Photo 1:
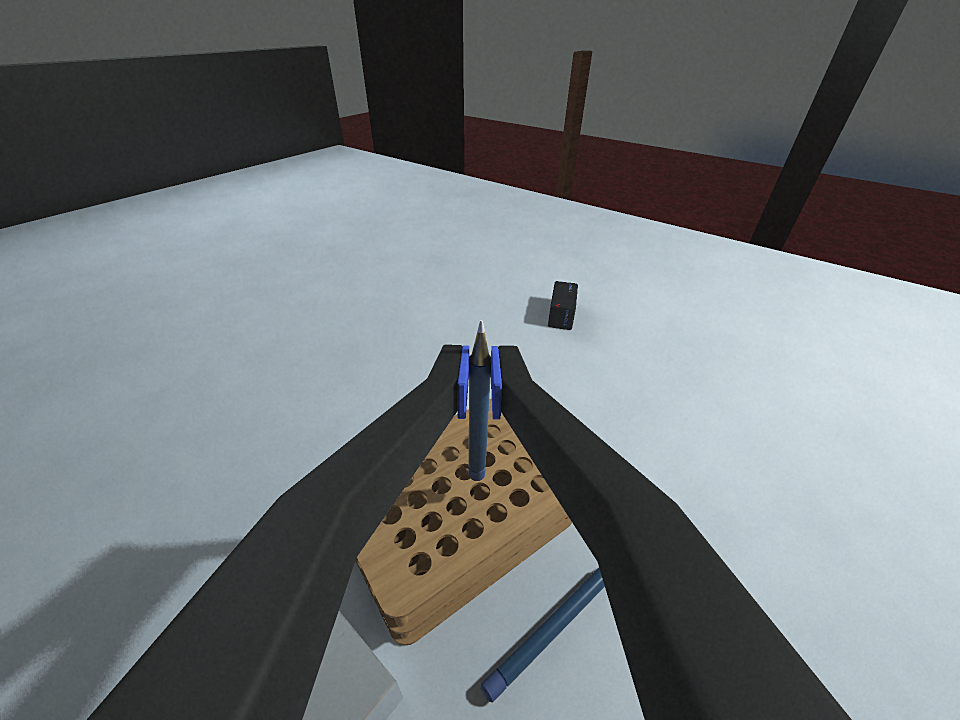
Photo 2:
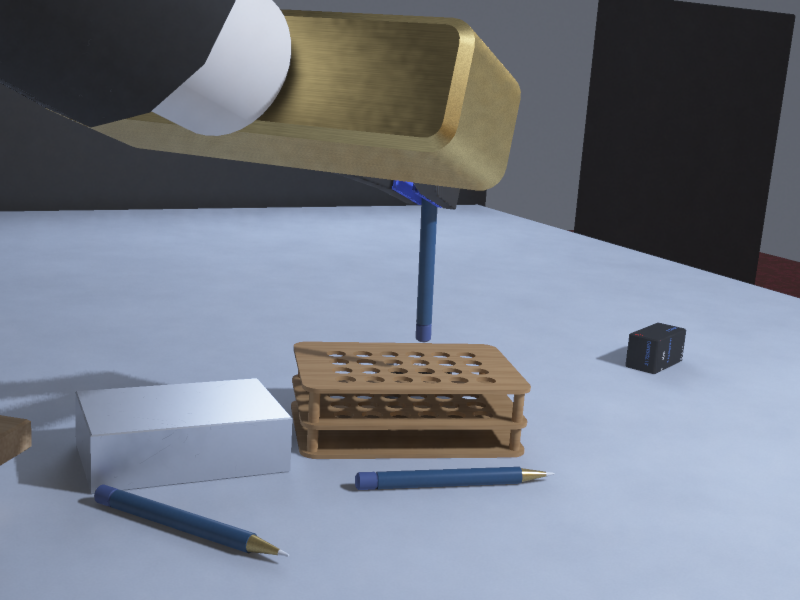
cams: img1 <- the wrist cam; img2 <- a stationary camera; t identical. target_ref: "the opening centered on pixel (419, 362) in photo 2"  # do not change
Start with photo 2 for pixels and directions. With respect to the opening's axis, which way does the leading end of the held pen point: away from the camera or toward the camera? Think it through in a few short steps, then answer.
If it were straight, the held pen would be seen about 74° from end-on
It's seen about 70° from end-on
Its top leans 74 - 70 = 4° toward the camera, so its leading end points away from the camera
So: Away
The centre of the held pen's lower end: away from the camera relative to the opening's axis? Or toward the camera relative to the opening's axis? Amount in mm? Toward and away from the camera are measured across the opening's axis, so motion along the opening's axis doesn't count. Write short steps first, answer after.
Photo 2: leading end at x=423, y=340, opening at x=419, y=362
Photo 1: leading end at x=476, y=474, opening at x=464, y=471
Let g be the gap along the axis, d the offset away from photo 2's camera, and s the offset to the right in photo 2
s ≈ 0.8 mm
In photo 2 it looks 10.5 mm out along the axis: 0.96 g + 0.3 d = 10.5
In photo 1 it looks -1.4 mm out along the axis: 0.57 g + 0.77 d + 0.29 s = -1.4
Solving: g = 15.1 mm, d = -13.3 mm
So: 13.3 mm toward
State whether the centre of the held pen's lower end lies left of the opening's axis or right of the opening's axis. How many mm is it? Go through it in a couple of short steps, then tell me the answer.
Leading end at x=423, y=340, opening at x=419, y=362
Gap along the axis ≈ 15.2 mm
Pushed straight in, it lands at x=420, y=371
Its miss has a component of 1.7 px right
Scale that way ≈ 2.08 px/mm
Offset = 1.7 / 2.08 = 0.8 mm
So: 0.8 mm right
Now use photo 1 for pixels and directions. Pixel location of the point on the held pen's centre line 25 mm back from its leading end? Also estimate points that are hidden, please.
x=477, y=442
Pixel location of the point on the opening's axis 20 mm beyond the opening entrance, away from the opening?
x=463, y=446
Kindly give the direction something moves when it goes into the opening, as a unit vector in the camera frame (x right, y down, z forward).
[-0.01, 0.76, 0.64]
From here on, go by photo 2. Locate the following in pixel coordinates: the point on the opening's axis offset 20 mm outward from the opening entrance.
x=422, y=323
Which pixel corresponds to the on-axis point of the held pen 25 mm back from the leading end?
x=425, y=289
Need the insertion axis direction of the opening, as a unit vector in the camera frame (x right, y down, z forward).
[-0.07, 0.97, 0.24]
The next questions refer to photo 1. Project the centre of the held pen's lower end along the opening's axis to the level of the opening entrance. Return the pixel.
x=476, y=493
